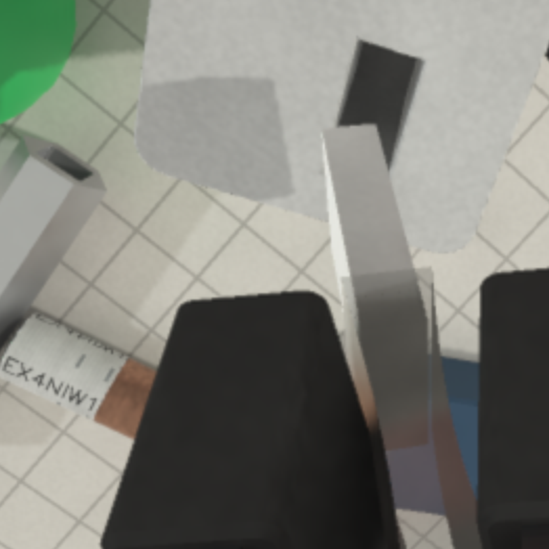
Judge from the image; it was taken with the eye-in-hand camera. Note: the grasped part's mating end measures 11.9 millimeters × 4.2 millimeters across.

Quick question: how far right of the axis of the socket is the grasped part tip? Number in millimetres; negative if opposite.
-0.2
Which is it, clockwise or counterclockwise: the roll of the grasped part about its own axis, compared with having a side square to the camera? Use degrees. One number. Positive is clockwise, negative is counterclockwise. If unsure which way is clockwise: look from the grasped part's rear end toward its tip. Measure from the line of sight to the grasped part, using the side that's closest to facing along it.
7
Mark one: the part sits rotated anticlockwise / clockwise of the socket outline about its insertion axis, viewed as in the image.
anticlockwise
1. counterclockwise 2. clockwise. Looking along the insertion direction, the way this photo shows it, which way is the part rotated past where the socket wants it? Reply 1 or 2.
1
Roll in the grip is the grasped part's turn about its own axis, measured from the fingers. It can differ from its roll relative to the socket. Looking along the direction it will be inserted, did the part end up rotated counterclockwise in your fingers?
No
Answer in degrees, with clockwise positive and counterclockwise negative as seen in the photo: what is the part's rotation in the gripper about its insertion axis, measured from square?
+10°
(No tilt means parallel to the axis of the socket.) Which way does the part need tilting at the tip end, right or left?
Right
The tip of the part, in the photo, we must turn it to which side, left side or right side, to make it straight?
right
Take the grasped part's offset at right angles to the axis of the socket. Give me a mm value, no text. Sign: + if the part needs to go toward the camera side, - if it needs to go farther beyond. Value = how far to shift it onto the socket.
1.6
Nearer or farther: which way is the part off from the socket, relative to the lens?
Farther
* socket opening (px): x=371, y=119
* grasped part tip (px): x=351, y=185
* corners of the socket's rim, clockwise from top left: x=357, y=39, x=424, y=61, x=384, y=191, x=322, y=173
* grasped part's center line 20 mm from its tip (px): x=389, y=357
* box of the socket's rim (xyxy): [322, 39, 424, 191]
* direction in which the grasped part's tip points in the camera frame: [-0.23, -0.66, 0.71]
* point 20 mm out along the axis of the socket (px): x=336, y=250
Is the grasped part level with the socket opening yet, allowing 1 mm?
no
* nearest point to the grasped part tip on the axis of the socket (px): x=357, y=170
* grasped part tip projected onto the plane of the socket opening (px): x=365, y=134
